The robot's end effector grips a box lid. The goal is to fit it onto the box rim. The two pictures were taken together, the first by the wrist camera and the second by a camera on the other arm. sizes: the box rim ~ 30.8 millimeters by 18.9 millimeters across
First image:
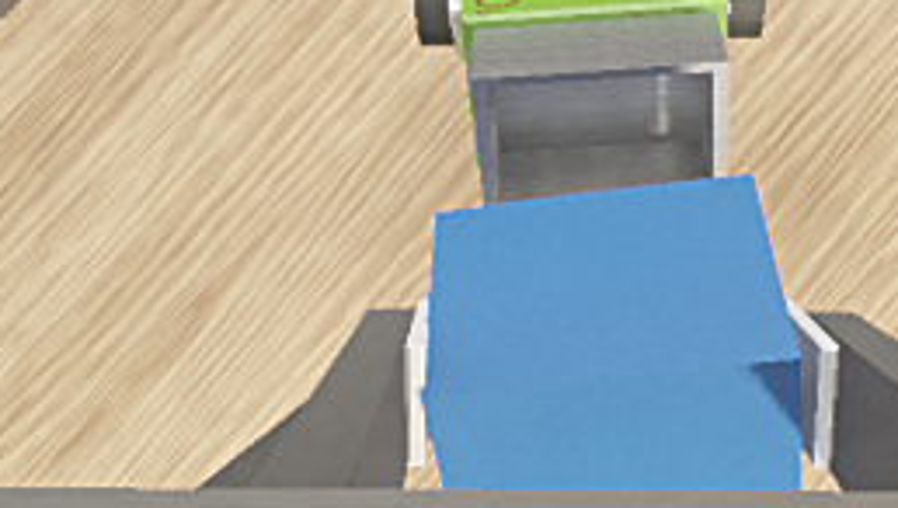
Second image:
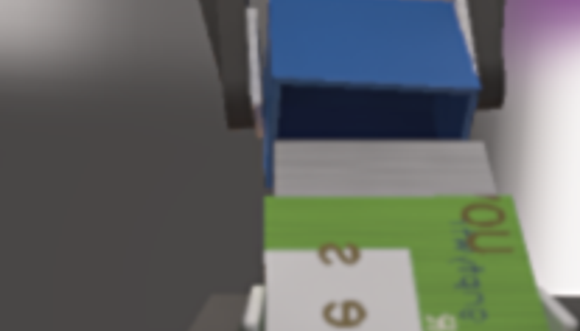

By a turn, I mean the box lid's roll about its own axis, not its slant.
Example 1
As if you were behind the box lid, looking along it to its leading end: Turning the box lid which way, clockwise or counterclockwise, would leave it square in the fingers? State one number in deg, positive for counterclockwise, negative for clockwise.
-8.6
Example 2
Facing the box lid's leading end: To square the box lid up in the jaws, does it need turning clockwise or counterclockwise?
Counterclockwise
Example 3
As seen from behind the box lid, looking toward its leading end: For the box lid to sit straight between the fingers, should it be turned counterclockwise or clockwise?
Clockwise
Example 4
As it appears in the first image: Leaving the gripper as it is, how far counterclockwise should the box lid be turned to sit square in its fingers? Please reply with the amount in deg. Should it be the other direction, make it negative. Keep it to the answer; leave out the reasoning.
-8.6
